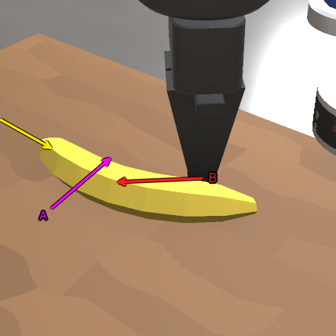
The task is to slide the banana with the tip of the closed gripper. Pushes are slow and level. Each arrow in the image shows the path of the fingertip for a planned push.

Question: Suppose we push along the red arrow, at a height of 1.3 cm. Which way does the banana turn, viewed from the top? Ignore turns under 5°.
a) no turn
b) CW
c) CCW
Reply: b
